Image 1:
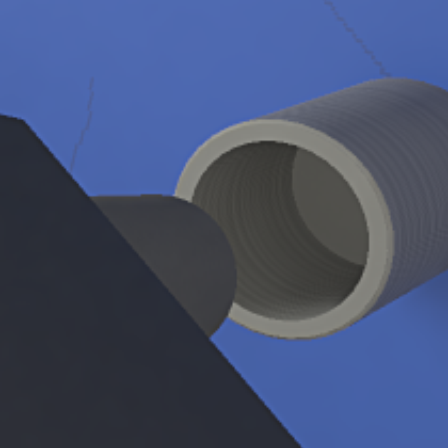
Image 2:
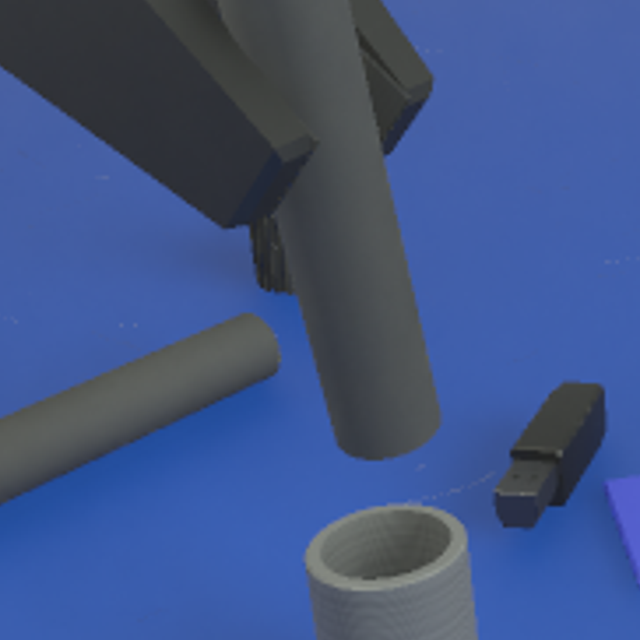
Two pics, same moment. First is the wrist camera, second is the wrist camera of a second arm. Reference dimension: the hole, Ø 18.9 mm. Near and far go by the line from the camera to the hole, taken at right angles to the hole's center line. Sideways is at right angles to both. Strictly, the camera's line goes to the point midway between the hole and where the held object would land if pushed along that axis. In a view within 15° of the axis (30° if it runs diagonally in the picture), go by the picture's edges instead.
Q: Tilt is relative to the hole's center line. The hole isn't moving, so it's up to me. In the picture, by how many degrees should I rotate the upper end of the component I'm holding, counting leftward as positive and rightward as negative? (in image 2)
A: -5.4°
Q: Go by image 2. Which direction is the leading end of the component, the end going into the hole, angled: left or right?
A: right
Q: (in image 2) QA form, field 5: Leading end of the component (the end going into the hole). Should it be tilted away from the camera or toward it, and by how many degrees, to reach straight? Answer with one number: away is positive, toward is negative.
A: -9.7°
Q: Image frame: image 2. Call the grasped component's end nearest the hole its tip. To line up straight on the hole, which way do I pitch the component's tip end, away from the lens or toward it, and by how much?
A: Toward the lens, 9.7°
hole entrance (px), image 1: [275, 231]
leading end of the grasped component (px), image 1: [159, 273]
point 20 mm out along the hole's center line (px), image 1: [176, 275]
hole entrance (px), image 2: [386, 543]
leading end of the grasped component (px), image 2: [388, 426]
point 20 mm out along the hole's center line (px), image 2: [370, 421]
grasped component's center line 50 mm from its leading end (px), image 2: [312, 116]
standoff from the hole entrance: 19 mm
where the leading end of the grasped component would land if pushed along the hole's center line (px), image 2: [402, 541]
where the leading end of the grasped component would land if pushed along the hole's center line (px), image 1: [253, 232]
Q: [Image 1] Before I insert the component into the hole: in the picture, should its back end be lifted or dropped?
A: Dropped
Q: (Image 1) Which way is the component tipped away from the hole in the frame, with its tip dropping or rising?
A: dropping
